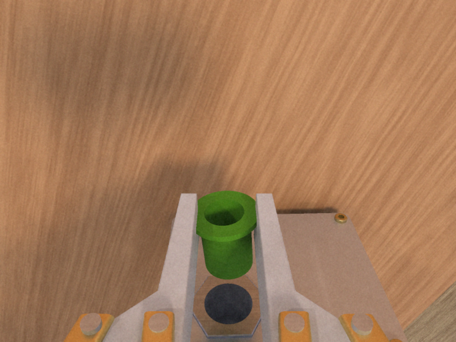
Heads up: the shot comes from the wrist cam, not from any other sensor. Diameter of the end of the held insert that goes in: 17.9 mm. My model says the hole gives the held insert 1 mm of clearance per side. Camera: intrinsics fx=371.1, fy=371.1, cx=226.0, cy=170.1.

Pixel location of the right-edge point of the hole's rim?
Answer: (252, 302)
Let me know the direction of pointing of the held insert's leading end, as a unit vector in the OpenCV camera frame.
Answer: [0.07, 0.83, 0.55]
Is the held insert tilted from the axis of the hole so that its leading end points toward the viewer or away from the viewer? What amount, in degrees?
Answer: 0°
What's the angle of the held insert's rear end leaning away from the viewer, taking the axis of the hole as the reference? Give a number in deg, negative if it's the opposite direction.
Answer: 0
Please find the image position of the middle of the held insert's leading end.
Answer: (229, 260)
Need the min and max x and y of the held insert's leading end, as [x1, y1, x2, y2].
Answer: [205, 243, 252, 279]
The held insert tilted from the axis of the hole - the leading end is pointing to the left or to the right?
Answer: Right
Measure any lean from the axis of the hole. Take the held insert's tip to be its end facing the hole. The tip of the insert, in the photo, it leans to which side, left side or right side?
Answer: right
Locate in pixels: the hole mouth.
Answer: (228, 302)
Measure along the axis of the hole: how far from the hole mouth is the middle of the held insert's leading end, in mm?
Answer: 24.5 mm
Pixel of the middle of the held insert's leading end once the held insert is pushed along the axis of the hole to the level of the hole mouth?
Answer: (228, 302)
